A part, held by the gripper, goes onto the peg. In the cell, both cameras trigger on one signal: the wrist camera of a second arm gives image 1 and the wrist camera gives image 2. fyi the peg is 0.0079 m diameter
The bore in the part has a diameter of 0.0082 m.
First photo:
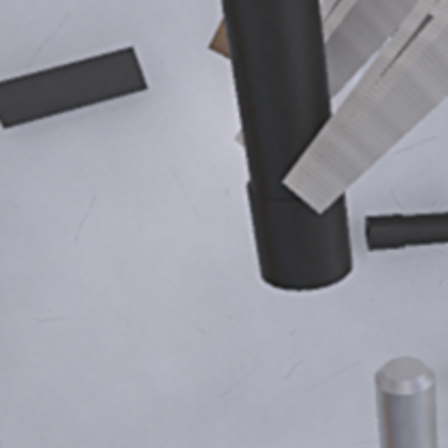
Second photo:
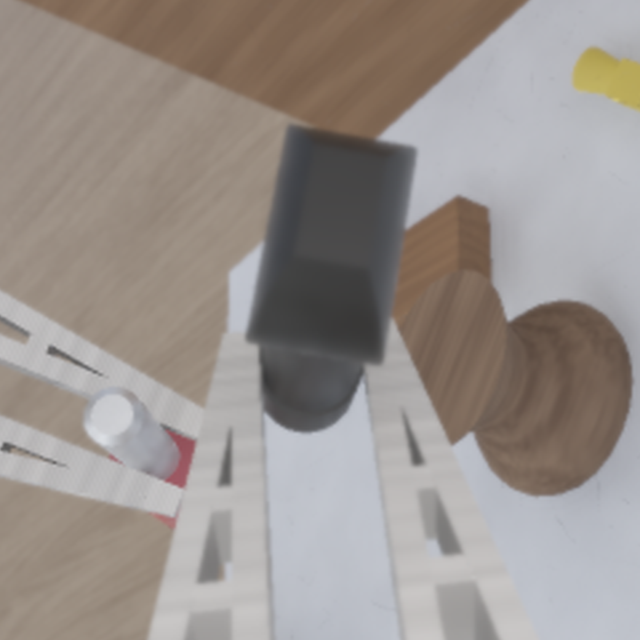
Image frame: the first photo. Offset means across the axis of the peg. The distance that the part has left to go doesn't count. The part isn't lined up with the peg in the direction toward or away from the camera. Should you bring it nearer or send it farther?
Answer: Nearer
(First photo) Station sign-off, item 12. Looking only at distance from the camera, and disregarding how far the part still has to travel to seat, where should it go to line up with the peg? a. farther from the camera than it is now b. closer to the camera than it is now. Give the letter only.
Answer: b
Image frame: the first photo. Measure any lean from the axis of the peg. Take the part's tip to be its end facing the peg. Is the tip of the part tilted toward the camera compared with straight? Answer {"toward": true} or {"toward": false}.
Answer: {"toward": true}
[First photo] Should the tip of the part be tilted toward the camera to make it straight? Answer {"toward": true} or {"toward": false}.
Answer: {"toward": false}
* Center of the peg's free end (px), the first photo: [404, 368]
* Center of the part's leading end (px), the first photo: [307, 270]
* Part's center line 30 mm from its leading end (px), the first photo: [278, 56]
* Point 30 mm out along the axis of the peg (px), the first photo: [391, 146]
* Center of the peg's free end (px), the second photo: [112, 414]
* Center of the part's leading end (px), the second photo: [306, 383]
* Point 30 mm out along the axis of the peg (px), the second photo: [67, 370]
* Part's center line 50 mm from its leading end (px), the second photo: [325, 287]
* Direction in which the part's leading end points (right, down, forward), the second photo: [-0.11, 0.29, 0.95]
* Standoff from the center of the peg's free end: 2.2 mm
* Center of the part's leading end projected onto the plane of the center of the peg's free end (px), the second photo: [306, 386]
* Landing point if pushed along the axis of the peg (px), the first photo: [308, 284]
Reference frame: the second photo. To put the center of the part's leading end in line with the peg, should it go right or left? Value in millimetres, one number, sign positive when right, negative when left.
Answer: -25.4
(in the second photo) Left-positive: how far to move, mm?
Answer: 25.4 mm
